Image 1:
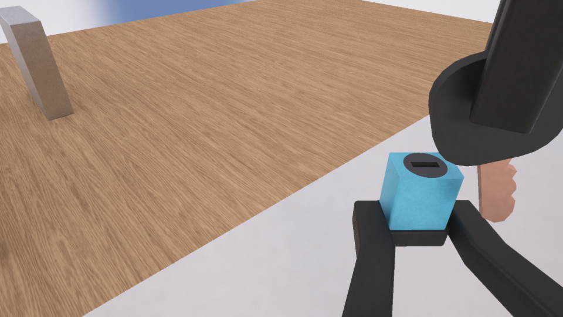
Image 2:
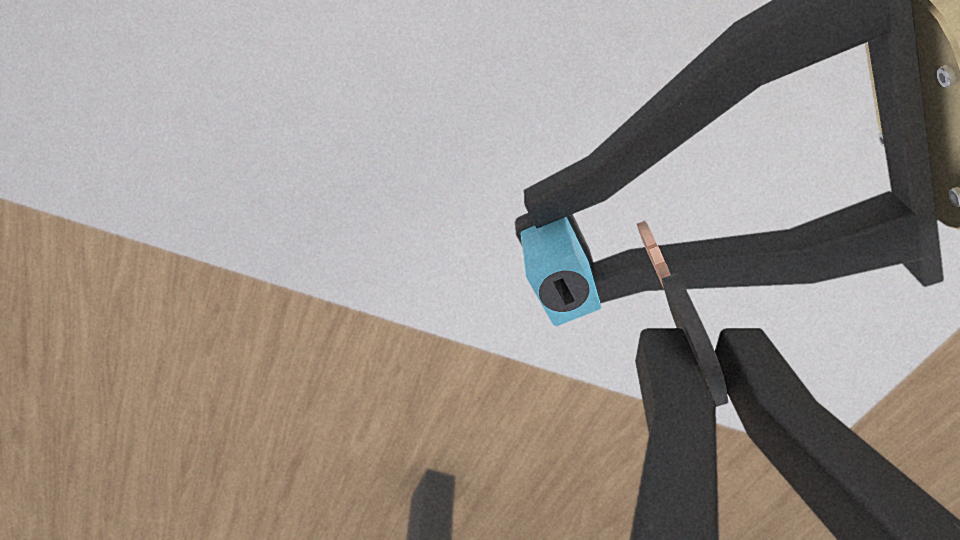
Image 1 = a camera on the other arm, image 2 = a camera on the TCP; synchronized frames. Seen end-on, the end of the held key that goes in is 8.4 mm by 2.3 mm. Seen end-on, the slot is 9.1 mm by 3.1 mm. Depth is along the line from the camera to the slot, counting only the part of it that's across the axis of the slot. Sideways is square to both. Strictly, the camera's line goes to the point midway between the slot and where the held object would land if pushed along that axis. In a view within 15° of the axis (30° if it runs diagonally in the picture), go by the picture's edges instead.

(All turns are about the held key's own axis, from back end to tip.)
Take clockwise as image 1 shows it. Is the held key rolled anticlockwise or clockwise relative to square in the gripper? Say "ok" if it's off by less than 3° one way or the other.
anticlockwise
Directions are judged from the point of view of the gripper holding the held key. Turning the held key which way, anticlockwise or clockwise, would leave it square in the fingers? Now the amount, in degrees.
22° clockwise
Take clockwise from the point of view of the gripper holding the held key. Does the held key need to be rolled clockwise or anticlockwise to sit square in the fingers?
clockwise
